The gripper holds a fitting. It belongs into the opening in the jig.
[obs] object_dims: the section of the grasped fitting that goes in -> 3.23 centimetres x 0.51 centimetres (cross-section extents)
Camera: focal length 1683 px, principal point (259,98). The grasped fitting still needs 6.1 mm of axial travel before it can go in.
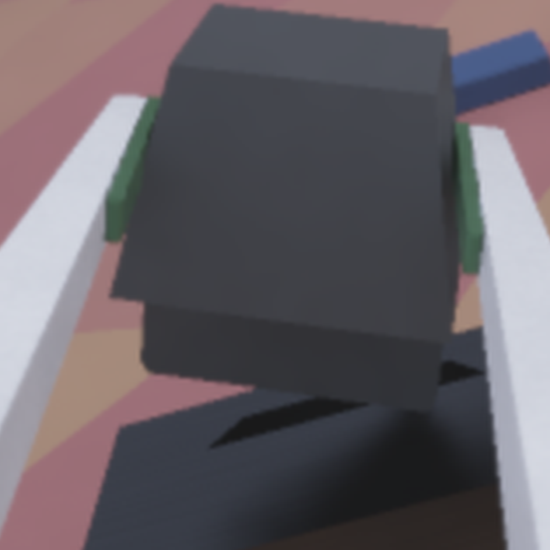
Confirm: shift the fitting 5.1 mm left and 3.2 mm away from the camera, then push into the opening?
Not yet. That move goes the wrong way. Swing the fitting's upper end 23 deg left and 5 deg away from the camera, pivoting on its bottom. Twist it 5 deg counterclockwise, as seen from its upper end. Move the fitting 5.1 mm right and 3.2 mm away from the camera. Then guide it straight in.
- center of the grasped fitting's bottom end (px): (289,381)
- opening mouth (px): (344,400)
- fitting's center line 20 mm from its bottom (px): (302,213)
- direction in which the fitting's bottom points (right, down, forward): [-0.07, 0.94, 0.33]
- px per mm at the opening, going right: 8.9
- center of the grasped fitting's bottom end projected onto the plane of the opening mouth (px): (306,428)
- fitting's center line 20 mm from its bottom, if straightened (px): (228,220)
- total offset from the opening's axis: 6.0 mm
